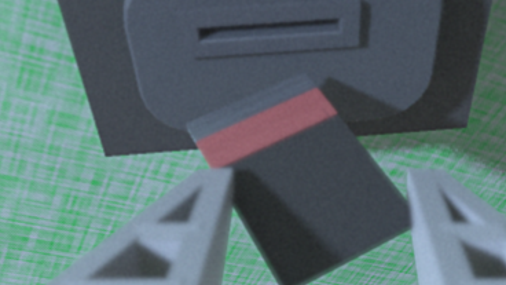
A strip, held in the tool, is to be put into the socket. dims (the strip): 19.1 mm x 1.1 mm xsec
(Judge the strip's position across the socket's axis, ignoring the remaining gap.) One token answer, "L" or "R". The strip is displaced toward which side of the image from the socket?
L
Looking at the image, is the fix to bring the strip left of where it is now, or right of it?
The fix is to bring it right.
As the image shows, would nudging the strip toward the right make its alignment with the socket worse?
No
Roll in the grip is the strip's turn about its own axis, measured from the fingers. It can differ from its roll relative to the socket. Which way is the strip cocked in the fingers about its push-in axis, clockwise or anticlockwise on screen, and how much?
anticlockwise, 5°
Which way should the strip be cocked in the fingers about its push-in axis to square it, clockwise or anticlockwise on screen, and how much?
clockwise, 5°
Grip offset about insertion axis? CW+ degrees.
-5°
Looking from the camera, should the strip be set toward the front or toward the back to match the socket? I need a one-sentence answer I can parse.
It should be set toward the front.
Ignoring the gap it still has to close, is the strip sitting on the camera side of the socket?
No
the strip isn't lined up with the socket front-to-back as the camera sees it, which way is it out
back, away from the camera
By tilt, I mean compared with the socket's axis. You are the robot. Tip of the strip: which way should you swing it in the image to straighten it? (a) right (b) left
a
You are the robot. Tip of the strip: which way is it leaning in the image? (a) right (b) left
b
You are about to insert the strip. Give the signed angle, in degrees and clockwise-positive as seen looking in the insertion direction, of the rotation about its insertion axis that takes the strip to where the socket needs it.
+6°
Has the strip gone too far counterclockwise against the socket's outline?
Yes
